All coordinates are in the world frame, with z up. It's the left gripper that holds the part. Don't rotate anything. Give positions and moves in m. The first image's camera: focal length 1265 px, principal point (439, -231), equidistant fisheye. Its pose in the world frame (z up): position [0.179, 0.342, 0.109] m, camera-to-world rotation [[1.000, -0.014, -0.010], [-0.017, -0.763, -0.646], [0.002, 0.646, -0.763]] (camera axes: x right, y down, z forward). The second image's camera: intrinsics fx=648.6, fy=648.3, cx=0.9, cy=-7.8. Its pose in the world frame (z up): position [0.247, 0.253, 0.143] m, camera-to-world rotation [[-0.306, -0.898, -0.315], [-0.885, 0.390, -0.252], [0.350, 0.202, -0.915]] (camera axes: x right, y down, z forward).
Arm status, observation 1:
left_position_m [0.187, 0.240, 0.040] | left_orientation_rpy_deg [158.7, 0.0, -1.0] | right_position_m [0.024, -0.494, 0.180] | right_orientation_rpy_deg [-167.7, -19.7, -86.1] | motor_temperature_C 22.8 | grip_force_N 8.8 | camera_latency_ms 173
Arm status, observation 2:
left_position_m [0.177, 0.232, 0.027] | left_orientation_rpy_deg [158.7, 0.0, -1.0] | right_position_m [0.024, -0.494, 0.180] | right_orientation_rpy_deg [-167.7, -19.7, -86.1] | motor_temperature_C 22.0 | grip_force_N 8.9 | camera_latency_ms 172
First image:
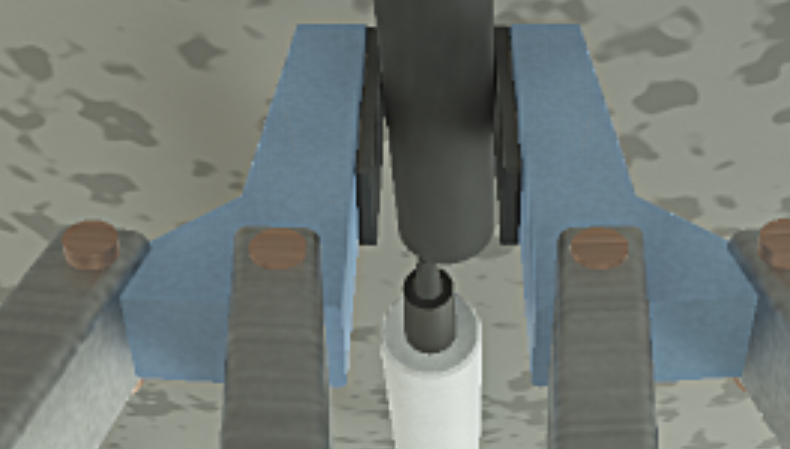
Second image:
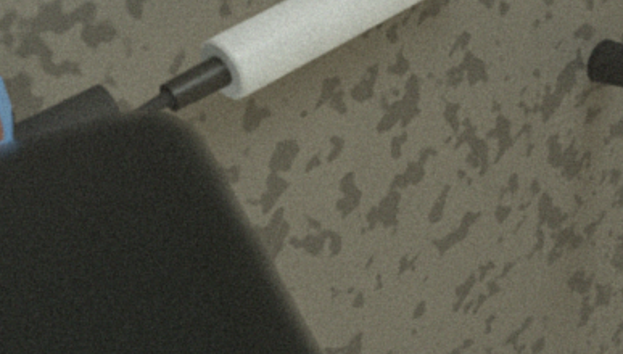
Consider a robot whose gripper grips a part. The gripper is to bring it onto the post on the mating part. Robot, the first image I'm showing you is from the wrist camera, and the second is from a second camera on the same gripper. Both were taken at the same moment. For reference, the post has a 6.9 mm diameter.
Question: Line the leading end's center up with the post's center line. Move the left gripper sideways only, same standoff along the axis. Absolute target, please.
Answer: [0.175, 0.232, 0.029]
